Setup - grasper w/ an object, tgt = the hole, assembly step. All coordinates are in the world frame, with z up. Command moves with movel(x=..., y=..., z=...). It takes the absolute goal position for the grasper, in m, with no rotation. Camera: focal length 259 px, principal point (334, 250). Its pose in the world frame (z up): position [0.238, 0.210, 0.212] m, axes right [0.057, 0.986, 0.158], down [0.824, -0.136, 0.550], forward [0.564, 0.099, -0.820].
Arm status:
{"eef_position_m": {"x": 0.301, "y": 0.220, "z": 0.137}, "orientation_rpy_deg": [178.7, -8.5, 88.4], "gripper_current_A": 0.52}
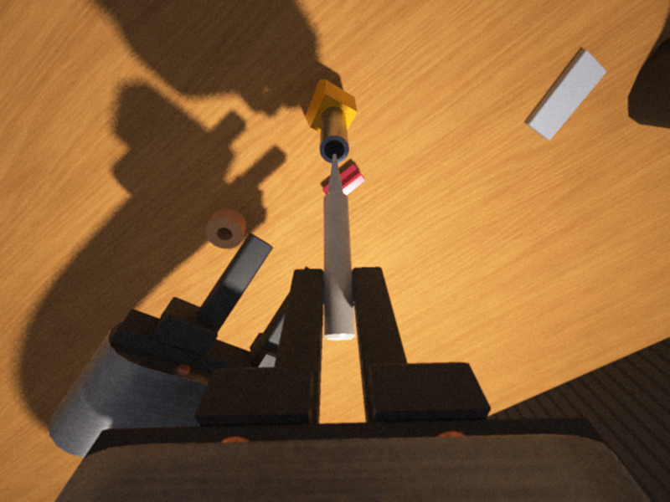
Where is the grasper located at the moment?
{"x": 0.301, "y": 0.220, "z": 0.137}

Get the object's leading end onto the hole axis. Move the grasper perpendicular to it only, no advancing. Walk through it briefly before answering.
Now at {"x": 0.301, "y": 0.220, "z": 0.137}
Move by {"x": 0.001, "y": 0.000, "z": 0.000}
x: 0.301 + 0.001 = 0.302
y: 0.220 + 0.000 = 0.220
z: 0.137 + 0.000 = 0.137
So: movel(x=0.302, y=0.220, z=0.137)
